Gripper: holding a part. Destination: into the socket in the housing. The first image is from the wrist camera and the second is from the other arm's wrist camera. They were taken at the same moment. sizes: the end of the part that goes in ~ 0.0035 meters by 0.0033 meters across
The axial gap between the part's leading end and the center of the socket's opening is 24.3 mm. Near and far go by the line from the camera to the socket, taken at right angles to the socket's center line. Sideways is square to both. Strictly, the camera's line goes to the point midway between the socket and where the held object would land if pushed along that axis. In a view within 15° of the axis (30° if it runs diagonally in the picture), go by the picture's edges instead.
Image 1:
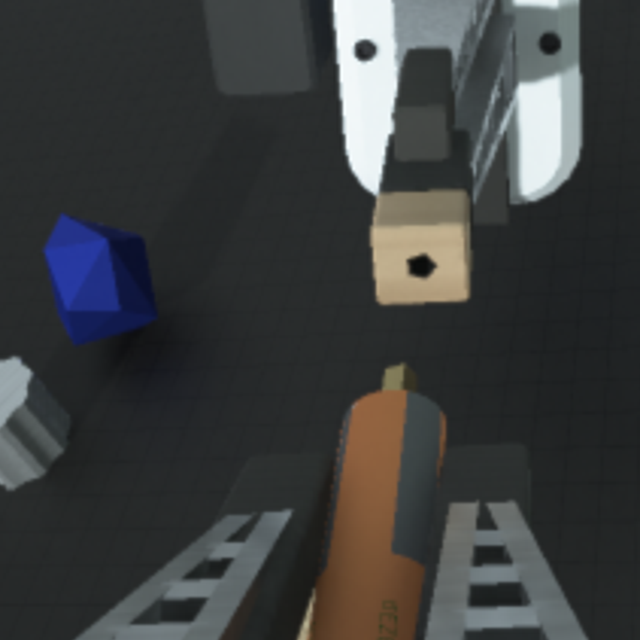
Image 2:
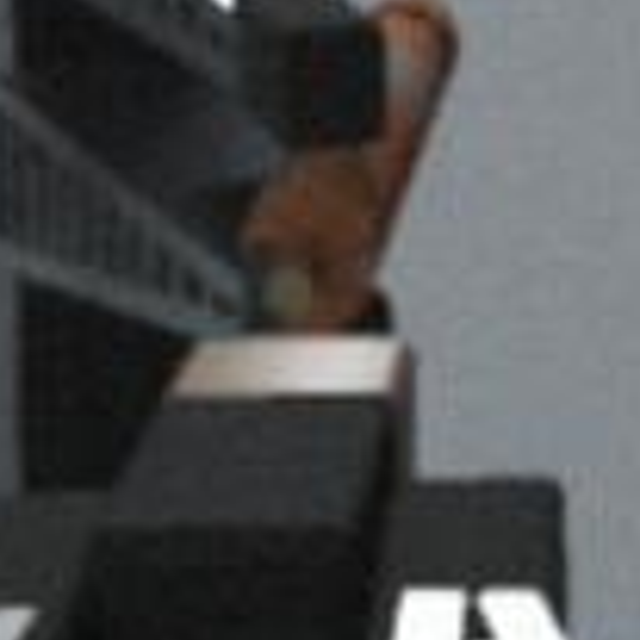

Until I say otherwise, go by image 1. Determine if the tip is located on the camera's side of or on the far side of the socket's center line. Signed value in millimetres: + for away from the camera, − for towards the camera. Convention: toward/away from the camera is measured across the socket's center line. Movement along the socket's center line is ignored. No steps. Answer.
-4.5
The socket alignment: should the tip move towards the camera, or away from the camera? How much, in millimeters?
Away, 4.5 mm
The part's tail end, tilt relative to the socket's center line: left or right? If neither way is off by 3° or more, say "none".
none
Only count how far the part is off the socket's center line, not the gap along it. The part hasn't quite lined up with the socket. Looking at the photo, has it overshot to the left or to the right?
It has overshot to the left.
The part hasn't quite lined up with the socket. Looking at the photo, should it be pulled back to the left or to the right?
It should be pulled back to the right.
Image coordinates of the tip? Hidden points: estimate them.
[400, 376]
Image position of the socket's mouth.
[421, 266]
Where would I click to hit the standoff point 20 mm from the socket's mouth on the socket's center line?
[409, 381]
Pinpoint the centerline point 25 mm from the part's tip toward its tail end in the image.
[376, 589]
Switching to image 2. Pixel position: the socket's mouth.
[306, 452]
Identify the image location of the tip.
[291, 292]
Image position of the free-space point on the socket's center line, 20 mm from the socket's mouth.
[356, 319]
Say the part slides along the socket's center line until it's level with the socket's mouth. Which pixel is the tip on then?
[217, 447]
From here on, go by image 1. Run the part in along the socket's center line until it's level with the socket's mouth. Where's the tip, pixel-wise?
[416, 235]
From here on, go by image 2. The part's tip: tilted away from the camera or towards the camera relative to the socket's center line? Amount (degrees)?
0°
